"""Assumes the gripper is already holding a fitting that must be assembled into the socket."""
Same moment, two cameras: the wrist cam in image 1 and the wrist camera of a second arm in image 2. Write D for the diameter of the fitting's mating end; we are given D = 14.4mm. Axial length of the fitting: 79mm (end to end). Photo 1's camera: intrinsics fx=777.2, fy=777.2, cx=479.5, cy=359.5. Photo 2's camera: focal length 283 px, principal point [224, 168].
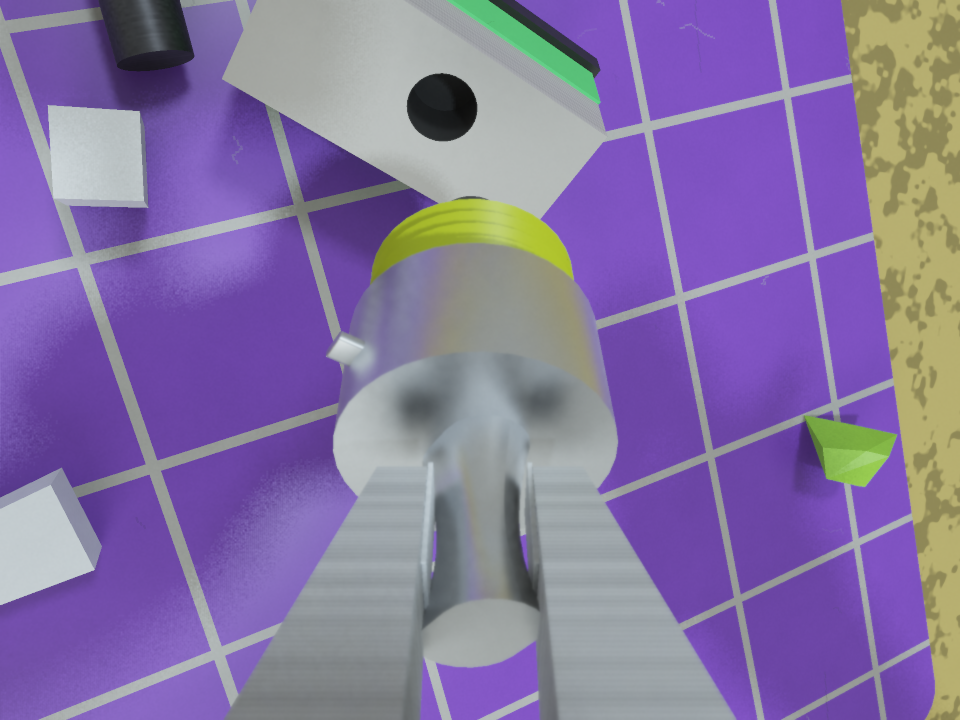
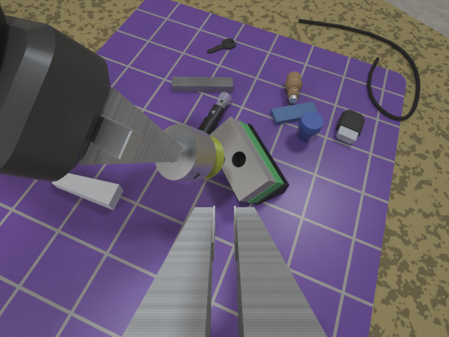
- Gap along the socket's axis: 43.3 mm
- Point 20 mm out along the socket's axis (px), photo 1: [438, 148]
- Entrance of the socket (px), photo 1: [442, 108]
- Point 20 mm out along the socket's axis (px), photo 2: [228, 156]
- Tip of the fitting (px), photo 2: [218, 159]
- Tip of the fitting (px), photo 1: [471, 228]
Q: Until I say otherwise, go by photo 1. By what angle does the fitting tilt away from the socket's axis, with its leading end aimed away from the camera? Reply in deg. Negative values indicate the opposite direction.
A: -3
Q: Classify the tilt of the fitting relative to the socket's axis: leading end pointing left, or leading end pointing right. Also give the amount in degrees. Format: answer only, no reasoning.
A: Left, 1°
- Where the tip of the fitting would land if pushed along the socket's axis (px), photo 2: [242, 166]
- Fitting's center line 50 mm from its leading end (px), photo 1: [475, 434]
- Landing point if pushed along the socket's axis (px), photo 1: [472, 127]
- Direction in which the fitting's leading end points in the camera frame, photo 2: [0.53, 0.07, 0.84]
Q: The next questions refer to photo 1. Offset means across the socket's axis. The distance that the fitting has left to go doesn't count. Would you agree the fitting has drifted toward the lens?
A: No
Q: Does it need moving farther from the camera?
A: No.
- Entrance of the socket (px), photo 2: [238, 159]
